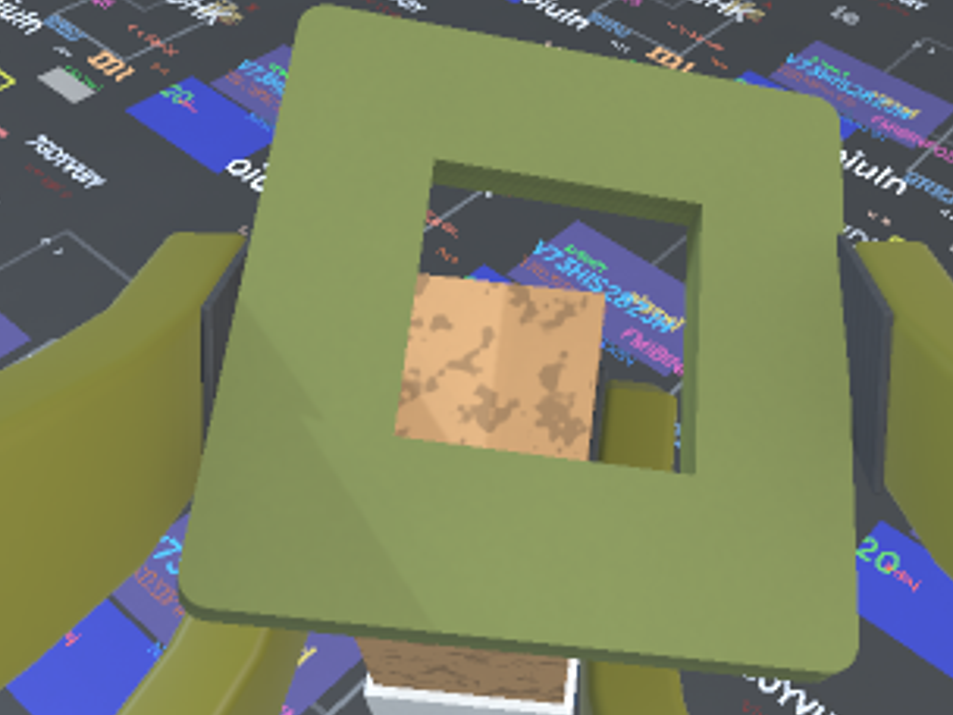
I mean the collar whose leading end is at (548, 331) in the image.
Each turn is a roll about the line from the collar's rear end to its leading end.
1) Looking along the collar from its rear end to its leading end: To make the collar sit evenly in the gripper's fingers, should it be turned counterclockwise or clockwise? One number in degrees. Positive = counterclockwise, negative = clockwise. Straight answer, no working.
3
